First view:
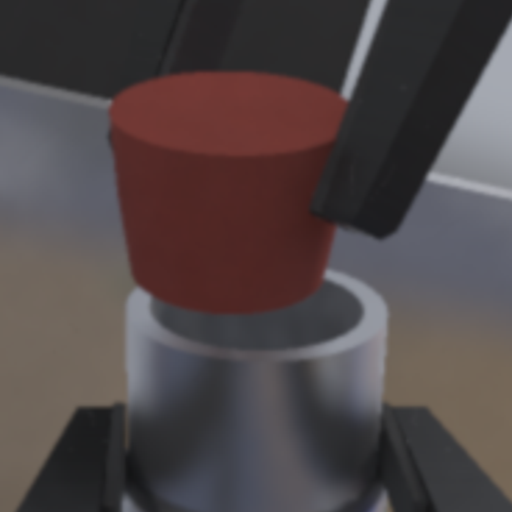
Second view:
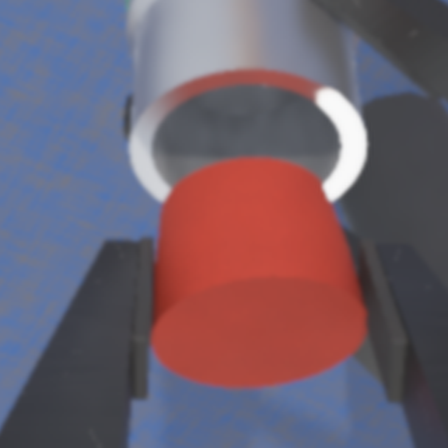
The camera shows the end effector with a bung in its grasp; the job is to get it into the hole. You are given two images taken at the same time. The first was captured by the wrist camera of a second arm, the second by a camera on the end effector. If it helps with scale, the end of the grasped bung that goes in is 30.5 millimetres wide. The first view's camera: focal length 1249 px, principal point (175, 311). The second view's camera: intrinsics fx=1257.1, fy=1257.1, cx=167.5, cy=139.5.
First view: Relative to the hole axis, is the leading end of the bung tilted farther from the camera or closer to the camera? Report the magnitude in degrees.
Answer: farther, 5 degrees
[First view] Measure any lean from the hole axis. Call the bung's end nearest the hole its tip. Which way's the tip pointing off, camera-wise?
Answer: Away from the camera.
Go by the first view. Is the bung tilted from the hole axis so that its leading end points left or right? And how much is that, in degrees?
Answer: left, 1 degree
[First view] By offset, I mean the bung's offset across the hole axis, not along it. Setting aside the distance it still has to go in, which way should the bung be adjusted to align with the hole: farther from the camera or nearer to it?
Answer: Farther
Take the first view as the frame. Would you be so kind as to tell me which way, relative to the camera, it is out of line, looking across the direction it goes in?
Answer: Toward the camera
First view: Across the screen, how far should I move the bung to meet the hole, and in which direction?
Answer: 4.2 mm to the right
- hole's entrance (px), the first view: (256, 305)
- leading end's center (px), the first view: (227, 268)
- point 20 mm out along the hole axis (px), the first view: (259, 172)
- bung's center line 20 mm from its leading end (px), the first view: (231, 131)
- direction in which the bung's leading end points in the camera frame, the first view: [-0.01, 0.88, 0.48]
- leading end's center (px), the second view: (244, 210)
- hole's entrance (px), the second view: (247, 152)
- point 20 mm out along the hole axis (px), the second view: (250, 251)
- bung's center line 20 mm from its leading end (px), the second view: (257, 318)
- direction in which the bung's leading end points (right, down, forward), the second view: [-0.06, -0.77, 0.63]
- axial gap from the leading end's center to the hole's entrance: 7.3 mm
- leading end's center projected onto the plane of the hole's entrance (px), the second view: (243, 175)
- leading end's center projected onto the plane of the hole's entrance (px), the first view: (226, 316)
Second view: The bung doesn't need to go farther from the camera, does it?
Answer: No, it doesn't.
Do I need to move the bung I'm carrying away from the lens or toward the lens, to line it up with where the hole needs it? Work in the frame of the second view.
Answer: I need to move it toward the lens.
